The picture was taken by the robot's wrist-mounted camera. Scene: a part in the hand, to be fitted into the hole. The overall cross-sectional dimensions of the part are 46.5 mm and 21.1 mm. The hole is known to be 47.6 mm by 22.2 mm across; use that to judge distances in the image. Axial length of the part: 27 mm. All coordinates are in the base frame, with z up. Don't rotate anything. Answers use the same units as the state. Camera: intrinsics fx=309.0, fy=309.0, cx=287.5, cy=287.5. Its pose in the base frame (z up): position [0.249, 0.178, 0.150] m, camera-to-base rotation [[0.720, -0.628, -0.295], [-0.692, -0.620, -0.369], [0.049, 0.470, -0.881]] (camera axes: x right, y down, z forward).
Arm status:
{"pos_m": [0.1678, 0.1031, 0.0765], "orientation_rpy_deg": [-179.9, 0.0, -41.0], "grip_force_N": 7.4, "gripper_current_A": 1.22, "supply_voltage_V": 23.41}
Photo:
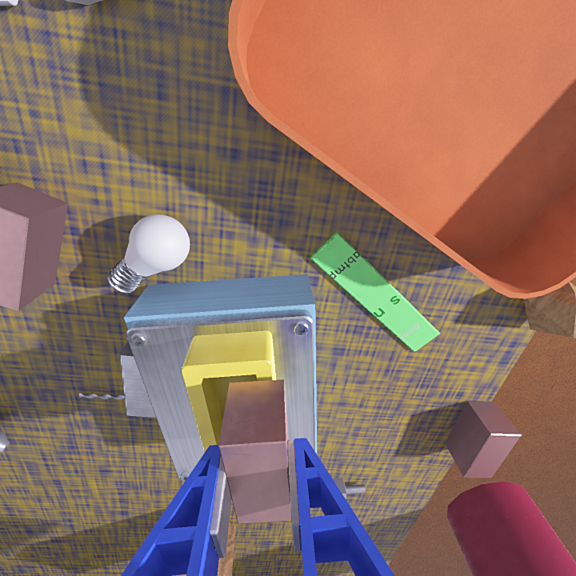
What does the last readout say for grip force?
7.4 N

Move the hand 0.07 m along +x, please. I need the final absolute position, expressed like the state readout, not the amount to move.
[0.2378, 0.1031, 0.0765]

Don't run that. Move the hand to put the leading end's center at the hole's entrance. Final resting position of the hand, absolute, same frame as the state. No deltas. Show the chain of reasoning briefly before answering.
Now at [0.1678, 0.1031, 0.0765]
Move by [-0.0082, 0.0077, -0.0023]
x: 0.1678 - 0.0082 = 0.1596
y: 0.1031 + 0.0077 = 0.1108
z: 0.0765 - 0.0023 = 0.0742
Answer: [0.1596, 0.1108, 0.0742]
